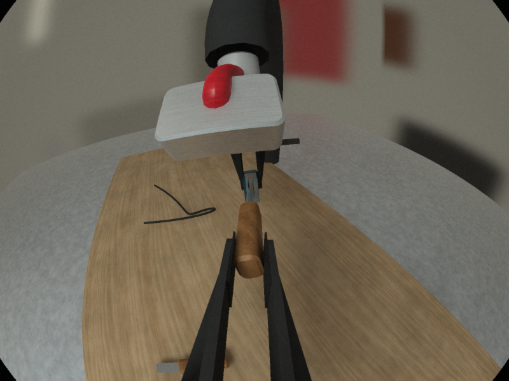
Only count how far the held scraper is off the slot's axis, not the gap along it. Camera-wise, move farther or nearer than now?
Farther
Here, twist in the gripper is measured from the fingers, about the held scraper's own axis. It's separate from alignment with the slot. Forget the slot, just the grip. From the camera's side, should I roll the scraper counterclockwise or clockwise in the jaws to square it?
clockwise
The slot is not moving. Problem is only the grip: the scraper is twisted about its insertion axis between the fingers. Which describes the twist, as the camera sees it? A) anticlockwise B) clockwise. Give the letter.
A
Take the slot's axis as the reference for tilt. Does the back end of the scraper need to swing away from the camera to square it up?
No
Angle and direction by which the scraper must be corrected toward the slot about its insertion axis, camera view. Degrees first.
7.8° clockwise
